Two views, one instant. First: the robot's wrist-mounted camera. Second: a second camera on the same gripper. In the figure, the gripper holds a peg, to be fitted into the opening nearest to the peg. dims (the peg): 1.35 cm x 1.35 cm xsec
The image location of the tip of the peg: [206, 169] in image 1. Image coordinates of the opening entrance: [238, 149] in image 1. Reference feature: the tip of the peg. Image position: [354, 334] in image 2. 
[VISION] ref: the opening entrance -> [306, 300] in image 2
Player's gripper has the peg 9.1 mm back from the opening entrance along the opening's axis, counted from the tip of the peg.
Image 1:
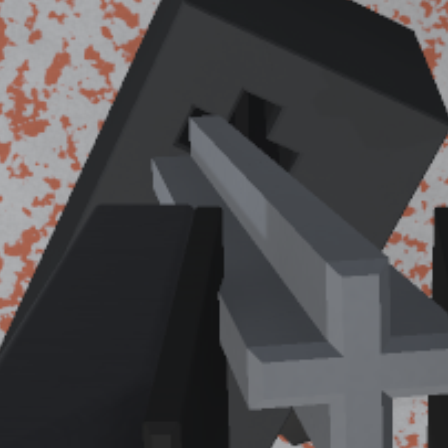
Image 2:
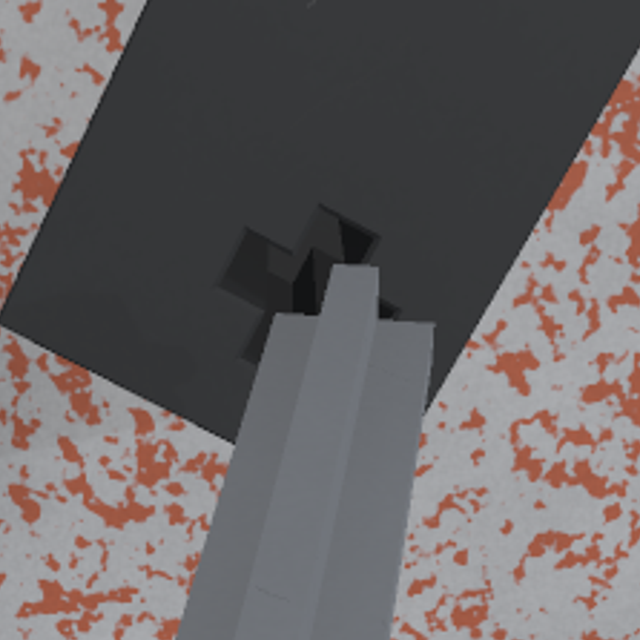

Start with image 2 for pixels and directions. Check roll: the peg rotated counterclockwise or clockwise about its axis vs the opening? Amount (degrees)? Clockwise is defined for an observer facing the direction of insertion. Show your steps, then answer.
Across its tip, its midline runs from [285, 329] to [424, 338]
Matched to the opening, that would run from [293, 301] to [415, 366]
So it's rolled about 27° counterclockwise
So: 27° counterclockwise

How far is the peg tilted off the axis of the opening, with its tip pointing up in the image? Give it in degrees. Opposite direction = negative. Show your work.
Tip at [354, 334]
30 mm back along its center line: [311, 524]
If it were straight, that would be at [369, 436]
The difference has a component of 92.7 px down in the image
At about 13.28 px/mm, that's 92.7 / 13.28 = 7.0 mm
Its tail end leans asin(7.0 / 30) = 13° that way, so its tip points up in the image
So: 13

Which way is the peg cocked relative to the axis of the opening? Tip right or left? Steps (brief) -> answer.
Tip at [354, 334]
30 mm back along its center line: [311, 524]
If it were straight, that would be at [369, 436]
The difference has a component of 54.5 px left
At about 13.94 px/mm, that's 54.5 / 13.94 = 3.9 mm
Its tail end leans asin(3.9 / 30) = 7° that way, so its tip points right
So: right

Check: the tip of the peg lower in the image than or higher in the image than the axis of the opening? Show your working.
Tip at [354, 334], opening at [306, 300]
Gap along the axis ≈ 9.1 mm
Pushed straight in, it lands at [351, 309]
Its miss has a component of 9.4 px down in the image
Scale that way ≈ 10.99 px/mm
Offset = 9.4 / 10.99 = 0.9 mm
So: lower

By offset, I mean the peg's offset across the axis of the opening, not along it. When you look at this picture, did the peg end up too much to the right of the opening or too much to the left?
right
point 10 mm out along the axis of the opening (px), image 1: [238, 176]
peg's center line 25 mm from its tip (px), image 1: [228, 198]
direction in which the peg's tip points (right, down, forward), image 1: [-0.18, -0.17, 0.97]
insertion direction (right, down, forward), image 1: [-0.06, -0.40, 0.91]
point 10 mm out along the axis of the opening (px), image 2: [307, 326]
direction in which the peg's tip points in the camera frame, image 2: [0.16, -0.60, 0.78]
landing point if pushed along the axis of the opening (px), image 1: [207, 144]
